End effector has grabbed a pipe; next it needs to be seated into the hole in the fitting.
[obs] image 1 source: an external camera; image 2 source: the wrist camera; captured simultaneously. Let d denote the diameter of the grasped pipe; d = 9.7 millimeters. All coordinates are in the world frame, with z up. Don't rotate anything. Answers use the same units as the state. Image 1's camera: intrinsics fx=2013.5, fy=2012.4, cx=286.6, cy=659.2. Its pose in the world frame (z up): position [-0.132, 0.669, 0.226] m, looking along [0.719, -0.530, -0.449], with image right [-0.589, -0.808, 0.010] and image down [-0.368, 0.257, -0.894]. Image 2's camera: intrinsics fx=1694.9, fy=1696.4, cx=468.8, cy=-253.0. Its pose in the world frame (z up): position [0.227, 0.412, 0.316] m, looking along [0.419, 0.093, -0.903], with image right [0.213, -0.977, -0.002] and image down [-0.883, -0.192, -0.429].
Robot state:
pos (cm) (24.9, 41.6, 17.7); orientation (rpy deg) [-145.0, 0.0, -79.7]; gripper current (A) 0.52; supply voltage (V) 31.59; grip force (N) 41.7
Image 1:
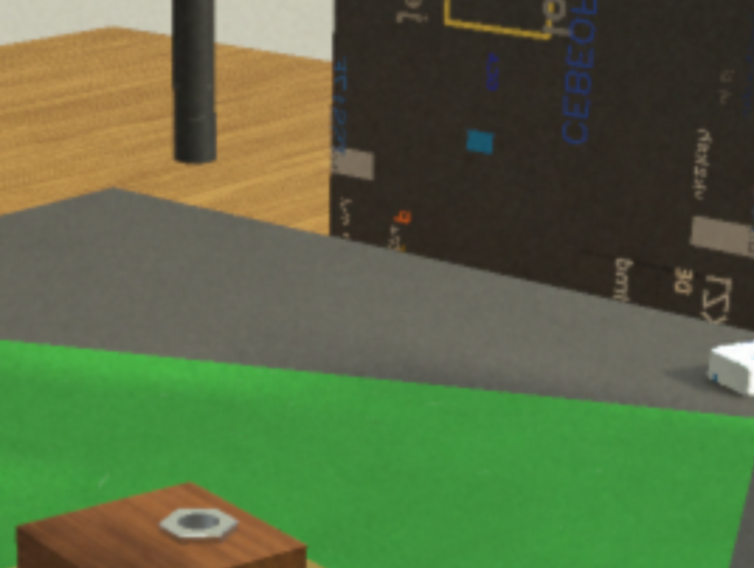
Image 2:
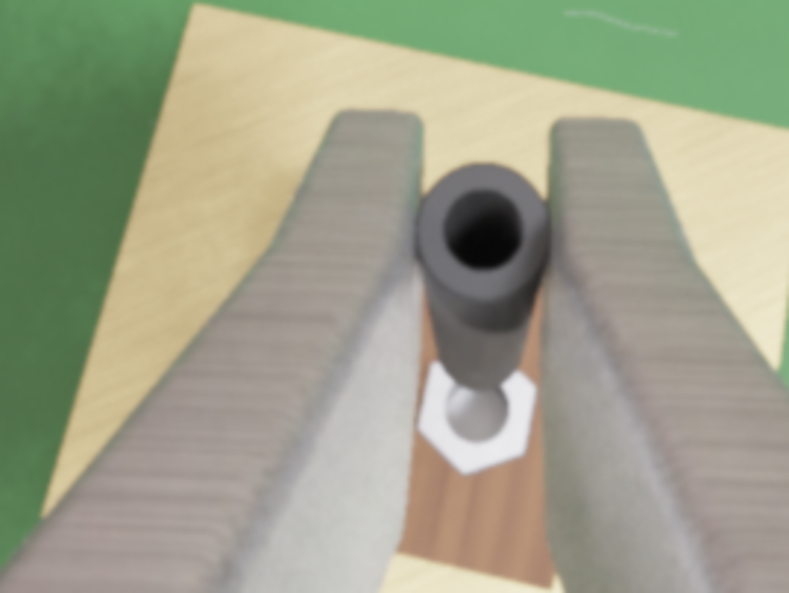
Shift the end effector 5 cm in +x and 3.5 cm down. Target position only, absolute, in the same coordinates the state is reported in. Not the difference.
(29.9, 41.6, 14.2)
